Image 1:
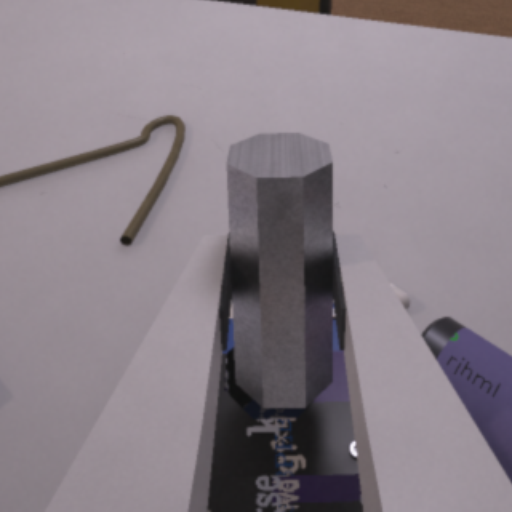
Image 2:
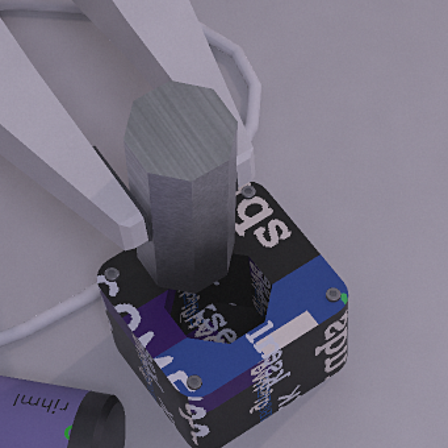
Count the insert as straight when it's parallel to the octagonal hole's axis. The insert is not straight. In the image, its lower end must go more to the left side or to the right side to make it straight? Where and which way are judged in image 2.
right

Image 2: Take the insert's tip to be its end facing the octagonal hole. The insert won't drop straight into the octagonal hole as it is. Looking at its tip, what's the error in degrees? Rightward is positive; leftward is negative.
-3°

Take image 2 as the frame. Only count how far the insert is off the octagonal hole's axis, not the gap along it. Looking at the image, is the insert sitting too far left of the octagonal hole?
Yes

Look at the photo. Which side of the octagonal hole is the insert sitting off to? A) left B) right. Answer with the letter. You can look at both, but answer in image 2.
A

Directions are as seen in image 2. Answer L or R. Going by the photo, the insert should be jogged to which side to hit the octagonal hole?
R

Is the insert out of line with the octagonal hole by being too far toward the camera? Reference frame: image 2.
No

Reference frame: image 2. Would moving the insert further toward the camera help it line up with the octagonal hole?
Yes

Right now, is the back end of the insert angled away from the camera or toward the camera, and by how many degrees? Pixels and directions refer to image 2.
Toward the camera, 6 degrees

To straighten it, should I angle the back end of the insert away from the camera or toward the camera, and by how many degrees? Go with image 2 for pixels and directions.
Away from the camera, 6 degrees

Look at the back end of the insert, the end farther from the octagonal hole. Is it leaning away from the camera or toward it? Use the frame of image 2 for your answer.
Toward it
